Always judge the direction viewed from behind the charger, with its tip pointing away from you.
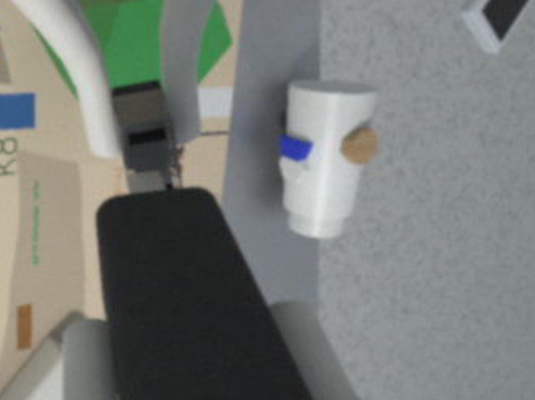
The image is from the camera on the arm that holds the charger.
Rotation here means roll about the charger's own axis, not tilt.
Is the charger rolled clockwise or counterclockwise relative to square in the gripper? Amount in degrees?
0 deg
